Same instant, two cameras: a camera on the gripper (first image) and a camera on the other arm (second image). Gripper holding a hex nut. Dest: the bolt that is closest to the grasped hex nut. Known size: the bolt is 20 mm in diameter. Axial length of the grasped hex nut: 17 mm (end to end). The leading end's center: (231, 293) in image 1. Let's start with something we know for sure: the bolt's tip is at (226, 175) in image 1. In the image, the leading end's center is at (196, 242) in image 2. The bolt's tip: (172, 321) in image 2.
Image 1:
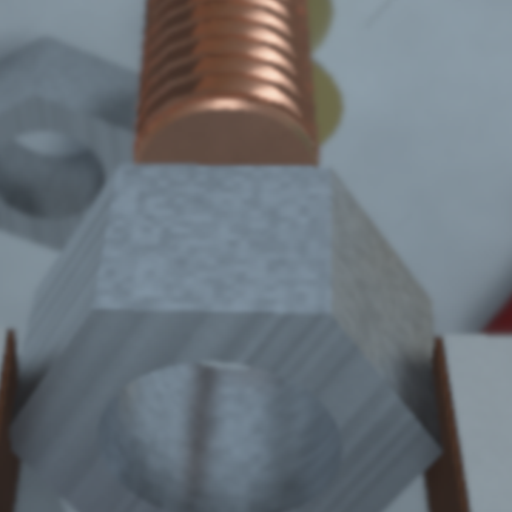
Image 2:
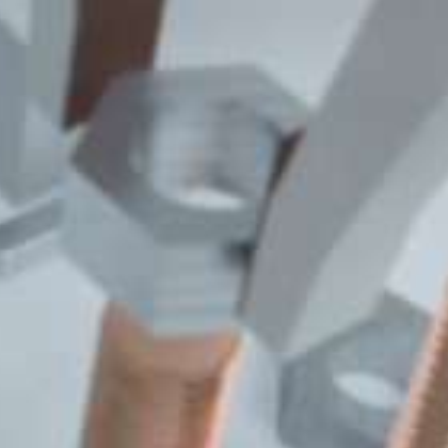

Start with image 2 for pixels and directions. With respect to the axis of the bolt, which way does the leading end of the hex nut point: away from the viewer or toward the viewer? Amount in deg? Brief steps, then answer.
Leading end at (196, 242)
10 mm back along its center line: (204, 189)
If it were straight, that would be at (207, 192)
The difference has a component of 2.5 px away from the viewer
At about 5.62 px/mm, that's 2.5 / 5.62 = 0.4 mm
Its rear end leans asin(0.4 / 10) = 2° that way, so its leading end points toward the viewer
So: Toward, 2°

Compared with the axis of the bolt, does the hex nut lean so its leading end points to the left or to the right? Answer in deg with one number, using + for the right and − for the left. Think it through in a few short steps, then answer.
Leading end at (196, 242)
10 mm back along its center line: (204, 189)
If it were straight, that would be at (207, 192)
The difference has a component of 3.5 px to the left
At about 7.86 px/mm, that's 3.5 / 7.86 = 0.4 mm
Its rear end leans asin(0.4 / 10) = 2° that way, so its leading end points to the right
So: 2

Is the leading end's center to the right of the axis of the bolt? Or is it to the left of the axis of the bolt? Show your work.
Leading end at (196, 242), bolt at (172, 321)
Gap along the axis ≈ 17.0 mm
Pushed straight on, it lands at (179, 321)
Its miss has a component of 6.8 px to the right
Scale that way ≈ 7.33 px/mm
Offset = 6.8 / 7.33 = 0.9 mm
So: Right

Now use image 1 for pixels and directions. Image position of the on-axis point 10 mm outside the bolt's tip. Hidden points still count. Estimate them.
(226, 246)

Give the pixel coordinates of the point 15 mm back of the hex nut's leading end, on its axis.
(221, 426)

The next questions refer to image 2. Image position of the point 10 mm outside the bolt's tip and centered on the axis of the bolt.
(182, 275)

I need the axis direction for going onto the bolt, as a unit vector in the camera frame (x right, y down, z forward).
[0.02, 0.67, 0.74]

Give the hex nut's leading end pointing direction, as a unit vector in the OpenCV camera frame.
[0.05, 0.71, 0.71]

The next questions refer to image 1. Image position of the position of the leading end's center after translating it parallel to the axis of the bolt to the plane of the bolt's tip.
(231, 169)

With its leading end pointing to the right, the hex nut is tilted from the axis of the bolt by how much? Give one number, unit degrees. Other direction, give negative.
4
